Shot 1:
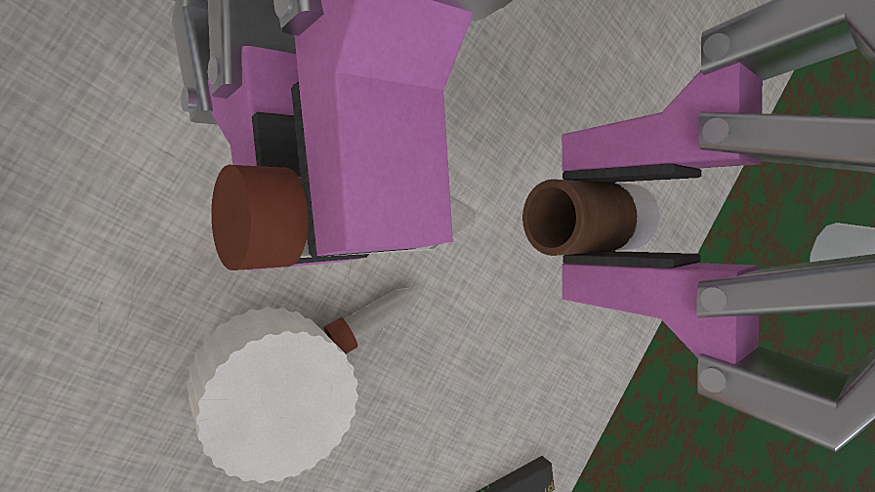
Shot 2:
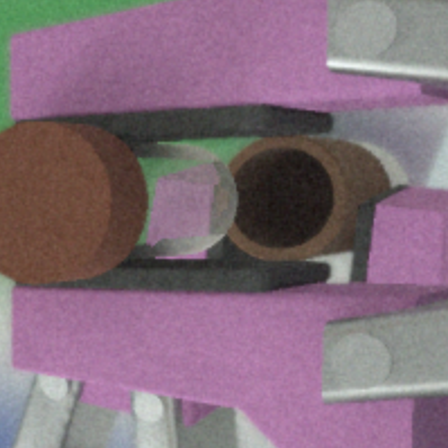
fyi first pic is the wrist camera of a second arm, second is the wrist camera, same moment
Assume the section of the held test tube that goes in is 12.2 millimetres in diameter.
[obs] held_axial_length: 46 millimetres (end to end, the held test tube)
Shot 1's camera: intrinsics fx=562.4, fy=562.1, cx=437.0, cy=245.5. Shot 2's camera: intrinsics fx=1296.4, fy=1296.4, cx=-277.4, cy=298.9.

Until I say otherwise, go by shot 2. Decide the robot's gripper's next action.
It's lined up and straight, so push it straight in.
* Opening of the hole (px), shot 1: (550, 217)
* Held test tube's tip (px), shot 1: (469, 216)
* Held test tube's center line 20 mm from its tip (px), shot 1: (384, 216)
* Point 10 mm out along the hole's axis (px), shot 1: (520, 217)
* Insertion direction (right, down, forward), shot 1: [0.76, -0.04, 0.65]
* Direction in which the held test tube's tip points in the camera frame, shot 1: [0.76, -0.04, 0.65]
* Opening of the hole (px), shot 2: (280, 198)
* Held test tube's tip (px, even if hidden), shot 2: (216, 199)
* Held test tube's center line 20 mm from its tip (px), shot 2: (148, 200)
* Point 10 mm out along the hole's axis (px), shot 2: (254, 198)
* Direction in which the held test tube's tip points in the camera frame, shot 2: [0.65, -0.07, 0.76]
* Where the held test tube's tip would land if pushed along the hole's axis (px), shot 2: (284, 198)
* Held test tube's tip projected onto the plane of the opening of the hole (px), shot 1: (550, 215)
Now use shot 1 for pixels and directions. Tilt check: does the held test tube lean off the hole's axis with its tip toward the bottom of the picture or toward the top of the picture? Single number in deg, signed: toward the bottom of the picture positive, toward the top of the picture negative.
0
